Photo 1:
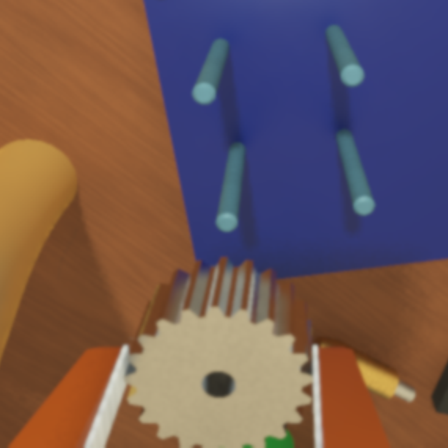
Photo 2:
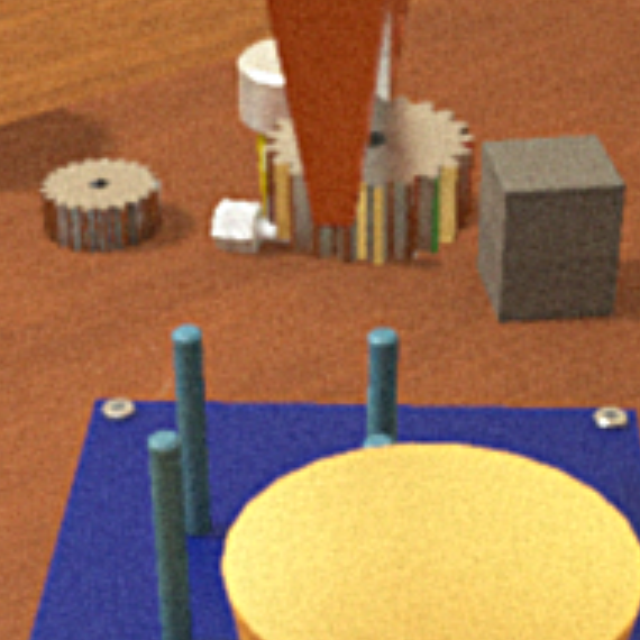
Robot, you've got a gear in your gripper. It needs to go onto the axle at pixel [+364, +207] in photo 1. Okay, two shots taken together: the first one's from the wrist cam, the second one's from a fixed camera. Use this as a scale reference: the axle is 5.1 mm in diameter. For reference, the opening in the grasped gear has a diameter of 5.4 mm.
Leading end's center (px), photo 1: [227, 328]
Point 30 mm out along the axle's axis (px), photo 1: [389, 291]
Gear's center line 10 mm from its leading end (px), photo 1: [220, 374]
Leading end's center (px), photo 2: [368, 214]
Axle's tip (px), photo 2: [383, 333]
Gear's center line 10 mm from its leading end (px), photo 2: [368, 151]
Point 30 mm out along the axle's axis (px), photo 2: [385, 169]
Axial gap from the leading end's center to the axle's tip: 36.8 mm
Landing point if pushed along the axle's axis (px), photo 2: [366, 428]
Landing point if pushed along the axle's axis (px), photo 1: [240, 214]

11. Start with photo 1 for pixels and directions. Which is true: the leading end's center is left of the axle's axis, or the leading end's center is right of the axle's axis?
Left

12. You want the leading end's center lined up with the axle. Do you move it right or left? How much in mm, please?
29.9 mm right

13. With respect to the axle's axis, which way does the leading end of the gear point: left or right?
Right

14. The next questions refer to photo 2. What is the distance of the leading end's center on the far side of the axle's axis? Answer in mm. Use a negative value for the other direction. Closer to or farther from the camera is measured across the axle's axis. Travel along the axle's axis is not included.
-29.8

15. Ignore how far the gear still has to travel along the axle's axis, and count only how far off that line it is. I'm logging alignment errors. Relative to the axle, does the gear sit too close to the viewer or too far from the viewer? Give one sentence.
It sits too close to the viewer.
